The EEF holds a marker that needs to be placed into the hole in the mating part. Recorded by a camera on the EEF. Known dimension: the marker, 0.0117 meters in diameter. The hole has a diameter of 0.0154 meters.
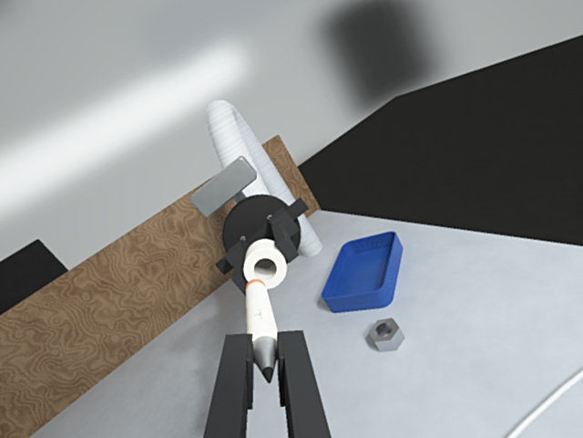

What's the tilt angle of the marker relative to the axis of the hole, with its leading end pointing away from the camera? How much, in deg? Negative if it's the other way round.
6
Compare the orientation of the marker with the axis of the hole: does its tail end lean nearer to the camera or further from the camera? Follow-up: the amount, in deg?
nearer, 6 degrees
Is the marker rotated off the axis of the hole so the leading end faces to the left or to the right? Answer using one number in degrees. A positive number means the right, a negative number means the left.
-3
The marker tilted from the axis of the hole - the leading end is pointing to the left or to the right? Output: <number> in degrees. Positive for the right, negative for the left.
-3
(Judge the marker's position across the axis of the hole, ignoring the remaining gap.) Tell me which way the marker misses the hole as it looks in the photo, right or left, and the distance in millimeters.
Left, 6 millimeters
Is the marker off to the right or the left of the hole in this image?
The left
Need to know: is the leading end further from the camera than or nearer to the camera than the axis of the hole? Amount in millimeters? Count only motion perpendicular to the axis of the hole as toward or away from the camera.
further, 4 mm
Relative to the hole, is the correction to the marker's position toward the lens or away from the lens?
Toward the lens
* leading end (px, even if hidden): (255, 288)
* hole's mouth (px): (265, 269)
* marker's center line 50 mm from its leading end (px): (259, 317)
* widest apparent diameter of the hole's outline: 23 px
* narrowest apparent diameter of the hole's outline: 22 px
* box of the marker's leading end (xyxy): [247, 279, 263, 296]
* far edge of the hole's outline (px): (265, 280)
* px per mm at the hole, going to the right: 1.5
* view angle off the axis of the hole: 17 degrees
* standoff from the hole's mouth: 23 mm
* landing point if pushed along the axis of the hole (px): (256, 275)
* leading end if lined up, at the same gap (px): (265, 281)
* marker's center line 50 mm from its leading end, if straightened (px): (253, 329)
